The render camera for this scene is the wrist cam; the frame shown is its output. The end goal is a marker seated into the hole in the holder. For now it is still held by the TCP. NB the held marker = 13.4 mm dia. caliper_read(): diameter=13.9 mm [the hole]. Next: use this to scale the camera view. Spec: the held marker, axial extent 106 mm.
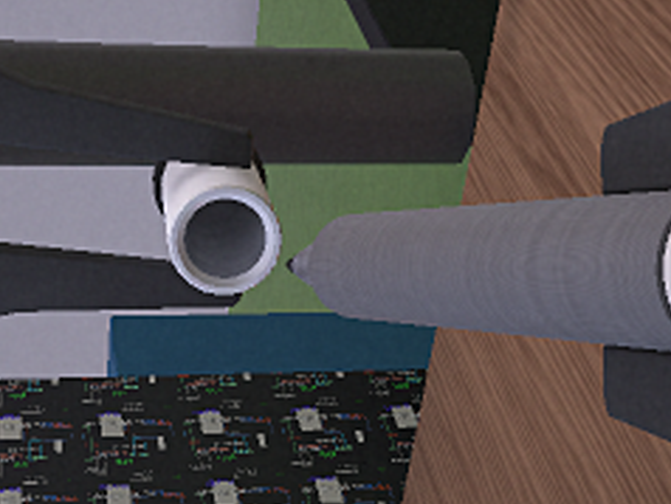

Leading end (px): [290, 264]
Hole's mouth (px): [225, 240]
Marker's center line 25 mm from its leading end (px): [360, 266]
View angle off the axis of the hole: 16.8°
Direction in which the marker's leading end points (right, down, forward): [-0.31, 0.08, 0.95]
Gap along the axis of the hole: 30 mm
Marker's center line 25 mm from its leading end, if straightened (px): [314, 323]
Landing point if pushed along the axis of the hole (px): [267, 211]
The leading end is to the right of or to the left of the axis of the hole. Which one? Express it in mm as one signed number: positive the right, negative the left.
8
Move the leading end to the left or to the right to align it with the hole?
Left
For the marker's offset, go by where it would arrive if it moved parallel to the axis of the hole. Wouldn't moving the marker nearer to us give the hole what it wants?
No
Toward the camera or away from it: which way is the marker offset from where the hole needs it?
Toward
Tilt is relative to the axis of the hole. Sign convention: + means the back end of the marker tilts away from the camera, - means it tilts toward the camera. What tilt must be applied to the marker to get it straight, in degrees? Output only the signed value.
+11.2
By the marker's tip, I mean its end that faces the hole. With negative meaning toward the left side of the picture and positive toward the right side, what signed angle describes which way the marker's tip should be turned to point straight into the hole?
+18.6°
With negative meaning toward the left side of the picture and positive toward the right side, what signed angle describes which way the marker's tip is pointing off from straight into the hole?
-18.6°
